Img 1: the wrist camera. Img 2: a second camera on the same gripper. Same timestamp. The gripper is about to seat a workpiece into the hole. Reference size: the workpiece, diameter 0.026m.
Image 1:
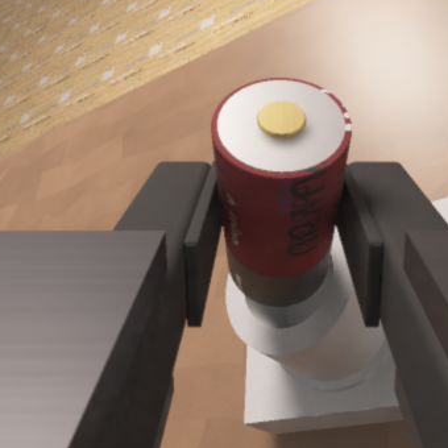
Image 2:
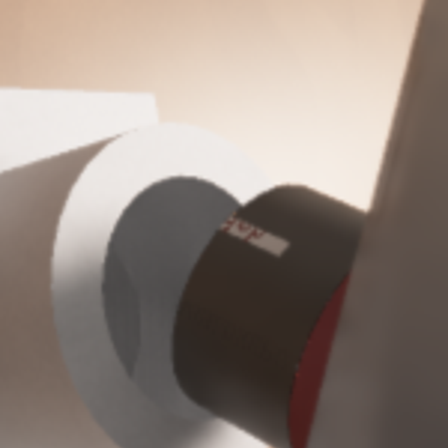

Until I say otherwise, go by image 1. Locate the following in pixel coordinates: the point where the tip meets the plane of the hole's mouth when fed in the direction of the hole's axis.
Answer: (290, 267)
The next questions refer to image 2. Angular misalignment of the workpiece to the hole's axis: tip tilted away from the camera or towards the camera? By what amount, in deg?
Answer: Towards, 2.7°
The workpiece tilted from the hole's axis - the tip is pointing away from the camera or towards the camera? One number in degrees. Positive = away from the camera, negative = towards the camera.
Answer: -2.7
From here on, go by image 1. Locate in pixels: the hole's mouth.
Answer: (286, 274)
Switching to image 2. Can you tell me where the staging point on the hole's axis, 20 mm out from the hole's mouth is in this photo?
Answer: (344, 268)
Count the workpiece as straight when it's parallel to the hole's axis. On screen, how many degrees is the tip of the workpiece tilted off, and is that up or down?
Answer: 30.4°, up
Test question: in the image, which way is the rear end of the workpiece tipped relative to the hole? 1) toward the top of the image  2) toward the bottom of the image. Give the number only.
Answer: 2
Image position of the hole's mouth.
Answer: (200, 295)
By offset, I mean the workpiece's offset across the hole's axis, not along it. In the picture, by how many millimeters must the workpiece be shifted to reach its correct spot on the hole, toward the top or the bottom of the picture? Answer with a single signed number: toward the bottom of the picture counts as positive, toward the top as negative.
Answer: -1.1 mm
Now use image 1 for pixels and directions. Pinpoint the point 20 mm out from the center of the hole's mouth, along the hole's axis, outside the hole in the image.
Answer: (245, 242)
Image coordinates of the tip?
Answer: (278, 257)
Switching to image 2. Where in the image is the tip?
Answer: (257, 295)
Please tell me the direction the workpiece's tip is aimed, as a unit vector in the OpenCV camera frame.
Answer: [-0.83, -0.33, 0.45]
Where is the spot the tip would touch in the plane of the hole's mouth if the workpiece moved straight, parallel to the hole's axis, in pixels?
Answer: (213, 303)
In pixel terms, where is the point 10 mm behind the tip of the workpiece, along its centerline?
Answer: (330, 331)
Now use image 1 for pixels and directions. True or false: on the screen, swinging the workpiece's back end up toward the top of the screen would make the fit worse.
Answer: True
